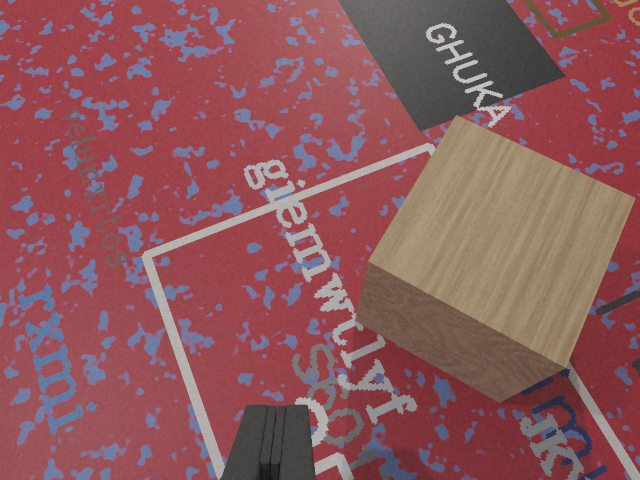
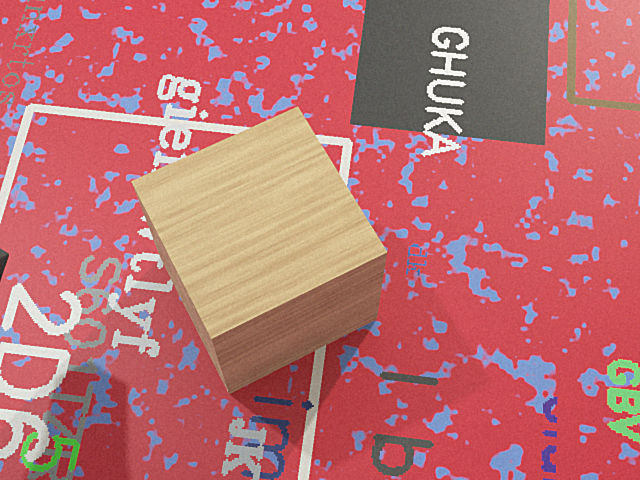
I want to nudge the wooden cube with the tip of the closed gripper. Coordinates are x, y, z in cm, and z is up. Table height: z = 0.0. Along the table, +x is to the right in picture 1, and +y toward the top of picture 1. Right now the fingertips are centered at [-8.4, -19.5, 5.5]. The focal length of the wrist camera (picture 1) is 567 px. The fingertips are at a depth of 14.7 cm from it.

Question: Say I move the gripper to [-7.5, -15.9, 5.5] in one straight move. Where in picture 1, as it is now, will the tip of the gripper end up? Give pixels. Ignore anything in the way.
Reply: [309, 299]

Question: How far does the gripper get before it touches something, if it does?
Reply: All the way
